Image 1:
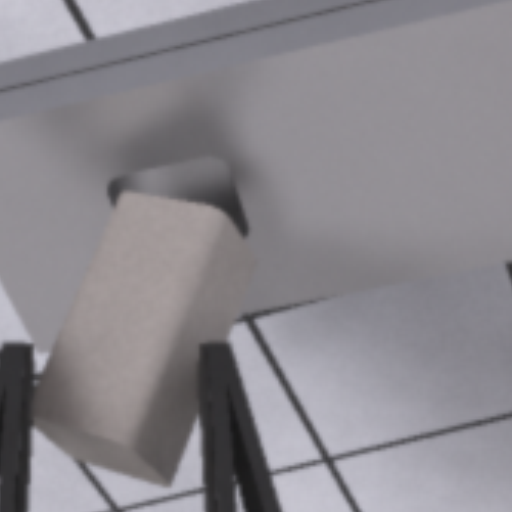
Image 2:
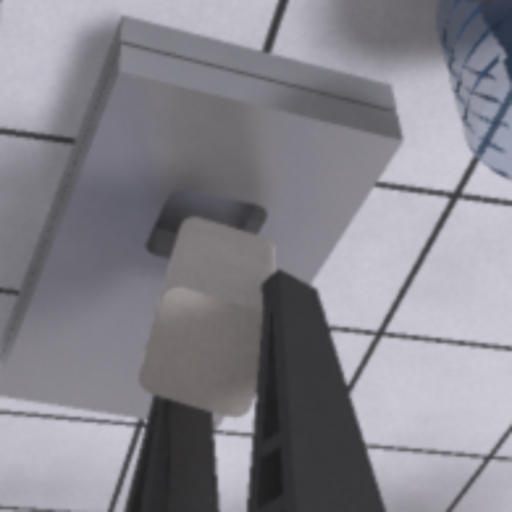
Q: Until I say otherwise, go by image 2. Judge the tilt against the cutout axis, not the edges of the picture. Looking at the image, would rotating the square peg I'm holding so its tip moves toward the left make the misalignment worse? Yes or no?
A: No

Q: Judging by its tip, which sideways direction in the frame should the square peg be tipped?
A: Left

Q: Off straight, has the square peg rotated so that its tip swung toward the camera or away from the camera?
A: Away from the camera

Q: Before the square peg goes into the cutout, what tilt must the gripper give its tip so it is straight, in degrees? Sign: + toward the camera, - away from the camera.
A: +31.1°

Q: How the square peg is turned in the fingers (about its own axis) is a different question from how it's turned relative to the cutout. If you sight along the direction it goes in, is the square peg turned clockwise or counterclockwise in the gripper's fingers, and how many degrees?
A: Counterclockwise, 25.3 degrees

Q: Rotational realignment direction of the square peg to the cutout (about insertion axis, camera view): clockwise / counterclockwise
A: clockwise

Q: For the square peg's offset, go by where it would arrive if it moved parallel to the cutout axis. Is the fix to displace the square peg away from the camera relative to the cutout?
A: No

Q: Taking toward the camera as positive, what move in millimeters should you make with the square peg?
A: 2.5 mm

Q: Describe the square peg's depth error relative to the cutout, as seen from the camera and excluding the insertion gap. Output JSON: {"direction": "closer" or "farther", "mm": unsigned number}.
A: {"direction": "farther", "mm": 2.5}

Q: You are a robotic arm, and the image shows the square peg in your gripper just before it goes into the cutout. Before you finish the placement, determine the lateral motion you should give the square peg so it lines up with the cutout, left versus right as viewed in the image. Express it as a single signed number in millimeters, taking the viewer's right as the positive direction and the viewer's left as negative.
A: -1.5 mm
